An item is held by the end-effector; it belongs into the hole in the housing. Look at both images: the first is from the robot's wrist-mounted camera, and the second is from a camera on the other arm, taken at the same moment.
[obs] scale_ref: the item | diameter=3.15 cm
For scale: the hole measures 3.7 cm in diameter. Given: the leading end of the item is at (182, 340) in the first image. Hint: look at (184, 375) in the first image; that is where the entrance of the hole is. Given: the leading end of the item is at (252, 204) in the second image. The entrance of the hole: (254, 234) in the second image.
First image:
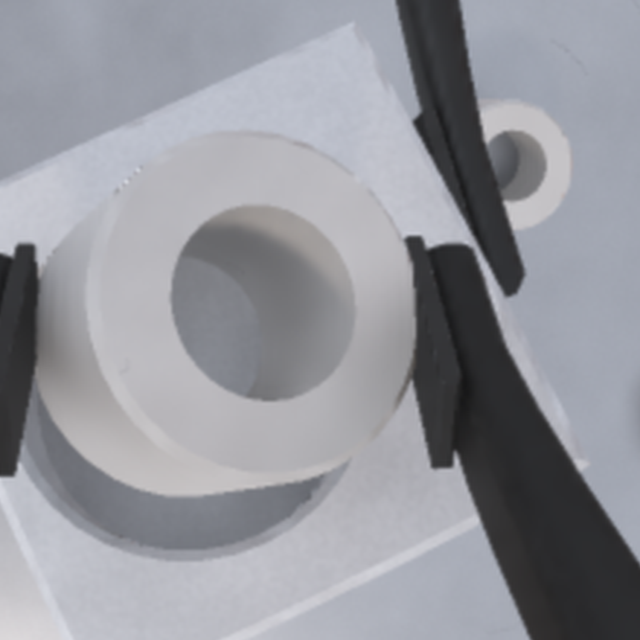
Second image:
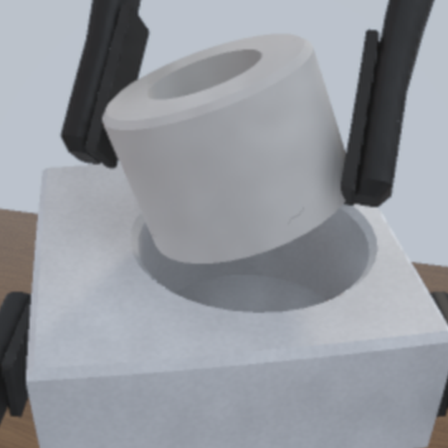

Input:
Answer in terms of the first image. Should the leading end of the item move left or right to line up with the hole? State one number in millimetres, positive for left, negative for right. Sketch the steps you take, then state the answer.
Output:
Leading end at (182, 340), hole at (184, 375)
Gap along the axis ≈ 7.1 mm
Pushed straight in, it lands at (184, 351)
Its miss has a component of 0.3 px left
Scale that way ≈ 9.51 px/mm
Offset = 0.3 / 9.51 = 0.0 mm
=> 0.0
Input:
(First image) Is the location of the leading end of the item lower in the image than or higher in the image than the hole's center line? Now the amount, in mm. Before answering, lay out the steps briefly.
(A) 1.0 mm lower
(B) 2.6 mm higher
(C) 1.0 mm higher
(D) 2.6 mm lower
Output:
Leading end at (182, 340), hole at (184, 375)
Gap along the axis ≈ 7.1 mm
Pushed straight in, it lands at (184, 351)
Its miss has a component of 24.1 px up in the image
Scale that way ≈ 9.37 px/mm
Offset = 24.1 / 9.37 = 2.6 mm
=> B
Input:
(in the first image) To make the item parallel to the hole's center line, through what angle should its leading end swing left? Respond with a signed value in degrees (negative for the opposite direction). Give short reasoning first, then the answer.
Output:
Leading end at (182, 340)
20 mm back along its center line: (258, 305)
If it were straight, that would be at (175, 302)
The difference has a component of 83.0 px right
At about 11.55 px/mm, that's 83.0 / 11.55 = 7.2 mm
Its rear end leans asin(7.2 / 20) = 21° that way, so its leading end points left
=> -21
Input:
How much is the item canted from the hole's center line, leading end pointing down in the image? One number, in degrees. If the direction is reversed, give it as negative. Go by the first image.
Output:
0
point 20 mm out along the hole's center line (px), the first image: (178, 345)
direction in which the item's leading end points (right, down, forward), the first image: [-0.34, 0.30, 0.89]
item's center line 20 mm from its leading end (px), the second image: (207, 84)
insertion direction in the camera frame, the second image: [-0.02, 0.84, 0.54]
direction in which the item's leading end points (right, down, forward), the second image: [0.32, 0.85, 0.42]
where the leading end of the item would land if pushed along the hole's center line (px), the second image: (250, 243)
